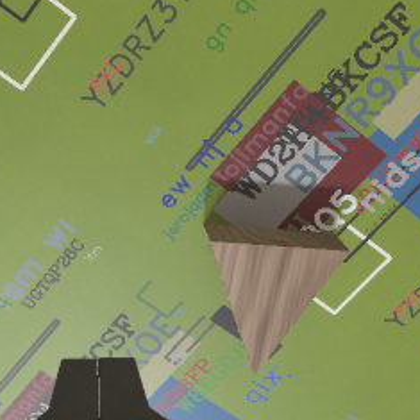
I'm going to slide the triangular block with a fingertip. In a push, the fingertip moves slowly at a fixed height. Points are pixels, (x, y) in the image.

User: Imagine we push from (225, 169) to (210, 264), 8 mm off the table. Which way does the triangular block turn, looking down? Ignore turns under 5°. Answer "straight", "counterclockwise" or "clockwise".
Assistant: counterclockwise
